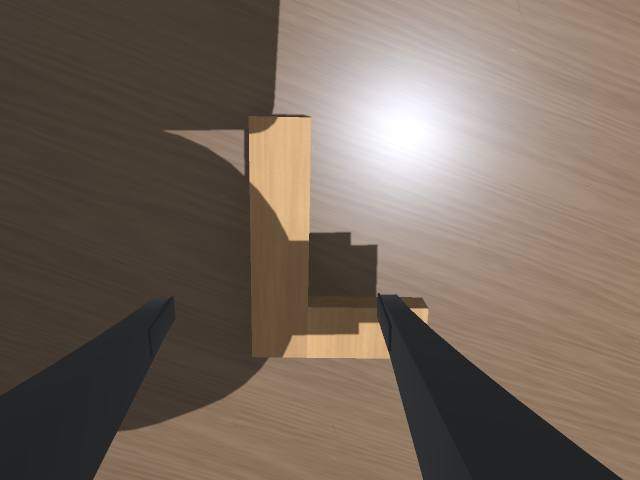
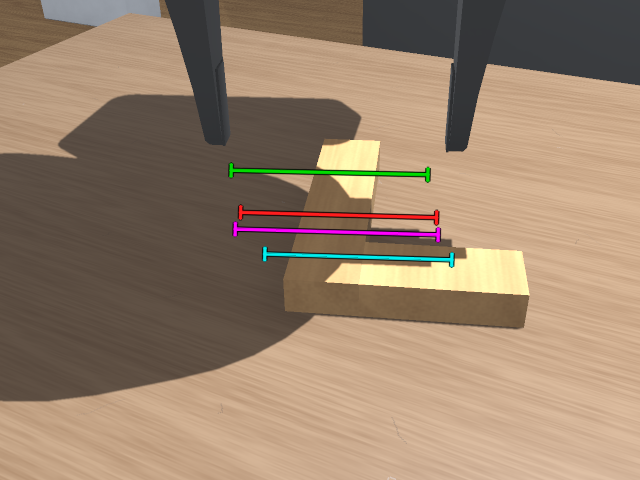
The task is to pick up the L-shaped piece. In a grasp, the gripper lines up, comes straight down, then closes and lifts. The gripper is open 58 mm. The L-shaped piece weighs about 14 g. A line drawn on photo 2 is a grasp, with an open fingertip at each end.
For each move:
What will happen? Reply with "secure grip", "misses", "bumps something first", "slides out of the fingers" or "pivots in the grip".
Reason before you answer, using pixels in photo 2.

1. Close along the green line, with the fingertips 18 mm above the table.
Open fingertips: (231, 170) and (427, 174)
Way in: clear.
Between the pads: nothing. They close 8 mm short of it.
Answer: misses
